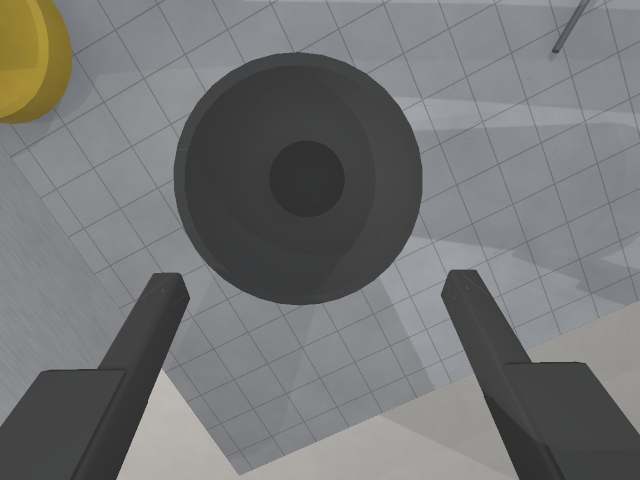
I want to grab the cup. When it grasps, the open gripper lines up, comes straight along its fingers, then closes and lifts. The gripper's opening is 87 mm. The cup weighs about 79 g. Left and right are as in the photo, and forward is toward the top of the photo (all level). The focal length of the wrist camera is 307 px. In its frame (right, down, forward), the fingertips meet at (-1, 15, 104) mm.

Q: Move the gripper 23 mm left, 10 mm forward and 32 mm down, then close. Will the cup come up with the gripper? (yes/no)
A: no
